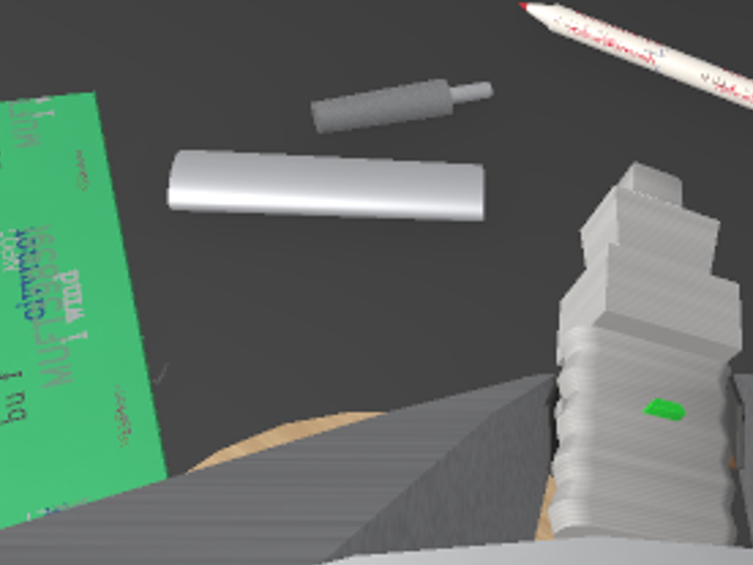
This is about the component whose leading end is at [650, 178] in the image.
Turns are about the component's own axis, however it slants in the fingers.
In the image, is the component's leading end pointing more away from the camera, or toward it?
away
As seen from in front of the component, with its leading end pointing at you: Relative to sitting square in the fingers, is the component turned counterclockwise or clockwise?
counterclockwise
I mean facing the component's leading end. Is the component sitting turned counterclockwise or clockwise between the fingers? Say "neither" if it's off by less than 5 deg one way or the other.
counterclockwise
